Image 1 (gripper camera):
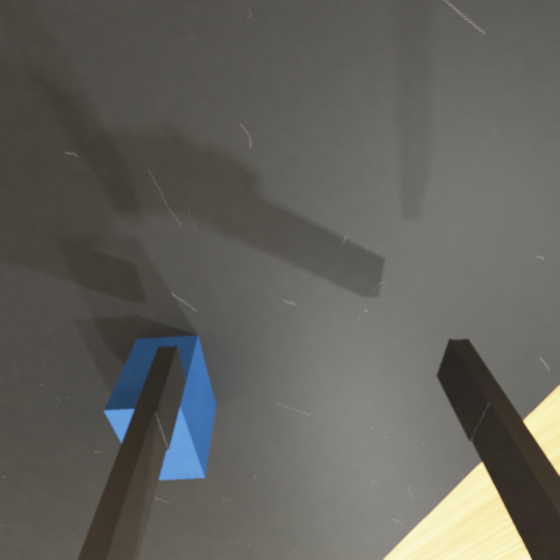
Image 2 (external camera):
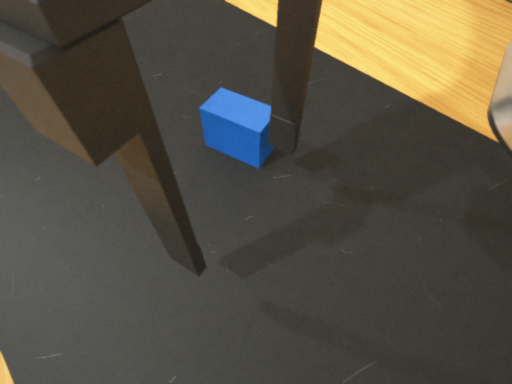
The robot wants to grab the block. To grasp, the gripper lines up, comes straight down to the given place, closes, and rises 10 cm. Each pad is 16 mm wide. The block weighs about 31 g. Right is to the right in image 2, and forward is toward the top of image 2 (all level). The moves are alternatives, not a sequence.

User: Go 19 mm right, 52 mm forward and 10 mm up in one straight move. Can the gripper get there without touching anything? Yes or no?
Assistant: Yes

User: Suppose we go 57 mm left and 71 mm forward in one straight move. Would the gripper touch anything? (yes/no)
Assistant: yes

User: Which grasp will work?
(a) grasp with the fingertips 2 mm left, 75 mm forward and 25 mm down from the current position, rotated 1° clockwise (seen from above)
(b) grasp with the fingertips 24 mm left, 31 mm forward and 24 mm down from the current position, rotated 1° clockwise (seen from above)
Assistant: (a)

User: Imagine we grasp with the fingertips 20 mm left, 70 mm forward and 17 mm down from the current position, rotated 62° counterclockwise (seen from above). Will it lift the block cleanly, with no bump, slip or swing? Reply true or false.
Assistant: false

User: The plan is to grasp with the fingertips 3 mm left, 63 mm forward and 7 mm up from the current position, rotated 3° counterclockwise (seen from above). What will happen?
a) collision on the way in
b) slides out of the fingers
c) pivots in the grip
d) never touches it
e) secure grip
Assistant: d

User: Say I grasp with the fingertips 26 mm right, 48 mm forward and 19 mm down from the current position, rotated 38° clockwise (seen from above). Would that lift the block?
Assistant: No.

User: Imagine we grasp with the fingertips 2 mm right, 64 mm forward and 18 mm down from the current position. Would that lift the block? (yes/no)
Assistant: yes

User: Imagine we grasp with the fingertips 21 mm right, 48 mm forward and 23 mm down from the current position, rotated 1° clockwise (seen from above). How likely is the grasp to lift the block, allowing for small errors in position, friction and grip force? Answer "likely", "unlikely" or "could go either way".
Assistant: unlikely

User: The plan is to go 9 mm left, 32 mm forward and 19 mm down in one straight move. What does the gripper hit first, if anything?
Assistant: The block
